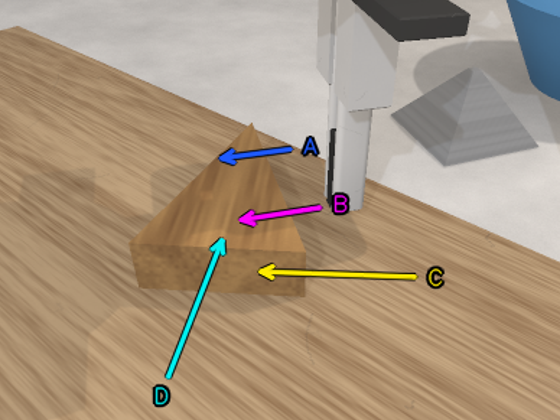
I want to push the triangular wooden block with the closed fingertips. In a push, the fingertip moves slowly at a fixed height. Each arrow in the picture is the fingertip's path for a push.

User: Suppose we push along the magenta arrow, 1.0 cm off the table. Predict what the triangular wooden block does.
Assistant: It slides along with almost no turn.
